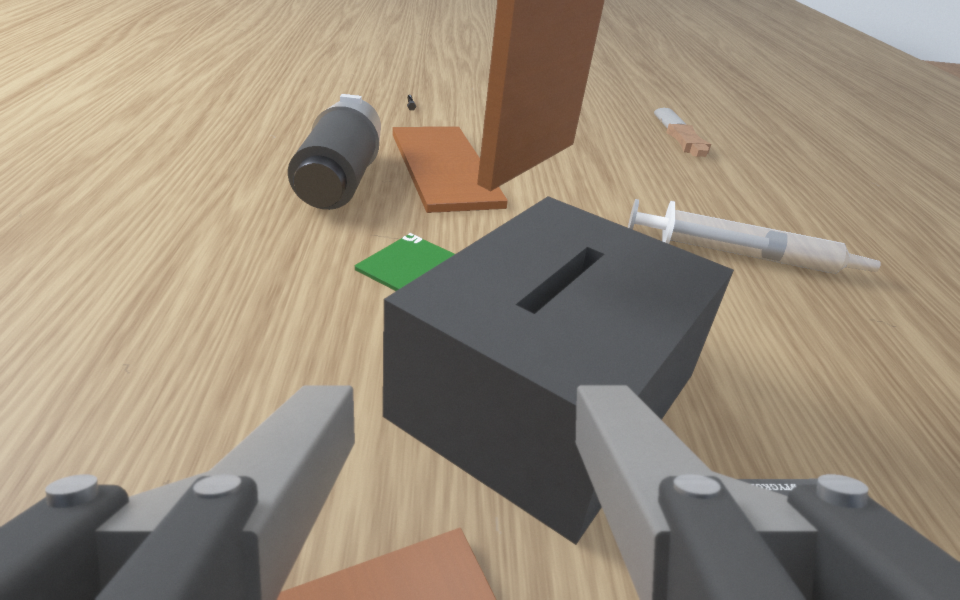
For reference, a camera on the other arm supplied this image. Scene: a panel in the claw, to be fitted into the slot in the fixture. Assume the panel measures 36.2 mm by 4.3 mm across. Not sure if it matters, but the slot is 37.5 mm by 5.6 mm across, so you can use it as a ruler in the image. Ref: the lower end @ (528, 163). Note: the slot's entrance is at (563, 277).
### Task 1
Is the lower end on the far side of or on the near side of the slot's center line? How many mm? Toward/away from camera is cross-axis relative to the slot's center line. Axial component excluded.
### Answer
Far side, 15.5 mm

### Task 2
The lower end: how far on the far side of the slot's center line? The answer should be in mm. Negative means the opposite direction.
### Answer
15.5

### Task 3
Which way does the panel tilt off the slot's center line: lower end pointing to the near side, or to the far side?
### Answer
Far side

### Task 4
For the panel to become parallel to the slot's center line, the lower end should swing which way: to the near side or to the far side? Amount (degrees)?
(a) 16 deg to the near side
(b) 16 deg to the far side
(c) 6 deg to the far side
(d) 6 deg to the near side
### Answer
d

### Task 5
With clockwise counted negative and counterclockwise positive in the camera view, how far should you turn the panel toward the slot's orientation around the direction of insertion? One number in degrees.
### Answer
+4°

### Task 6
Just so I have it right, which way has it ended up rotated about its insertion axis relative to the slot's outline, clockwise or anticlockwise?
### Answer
Clockwise

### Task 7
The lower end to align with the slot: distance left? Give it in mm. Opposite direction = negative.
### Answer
-14.2

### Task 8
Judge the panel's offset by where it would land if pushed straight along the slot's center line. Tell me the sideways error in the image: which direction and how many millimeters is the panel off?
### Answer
Left, 14.2 mm

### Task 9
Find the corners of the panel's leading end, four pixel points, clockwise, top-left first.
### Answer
(477, 184), (560, 139), (573, 145), (490, 192)

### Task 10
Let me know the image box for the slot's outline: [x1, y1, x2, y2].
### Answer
[515, 246, 604, 314]

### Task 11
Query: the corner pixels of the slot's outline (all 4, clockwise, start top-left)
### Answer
(515, 304), (587, 246), (604, 254), (534, 314)

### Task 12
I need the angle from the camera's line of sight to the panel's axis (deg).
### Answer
61 deg

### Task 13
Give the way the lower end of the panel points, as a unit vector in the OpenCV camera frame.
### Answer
[-0.09, 0.74, 0.66]

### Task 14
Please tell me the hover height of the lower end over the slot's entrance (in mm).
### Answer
22.9 mm

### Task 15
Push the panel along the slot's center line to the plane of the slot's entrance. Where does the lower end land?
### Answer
(516, 239)
